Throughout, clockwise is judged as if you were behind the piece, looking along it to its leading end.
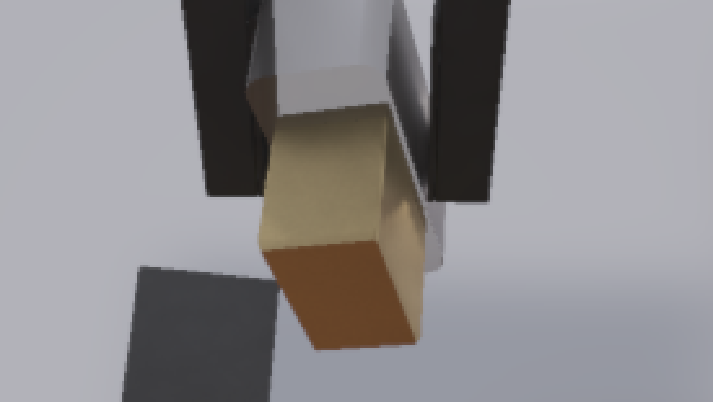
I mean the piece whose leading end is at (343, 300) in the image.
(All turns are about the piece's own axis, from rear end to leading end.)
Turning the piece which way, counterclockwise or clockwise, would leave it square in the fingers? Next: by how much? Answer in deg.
counterclockwise, 12°
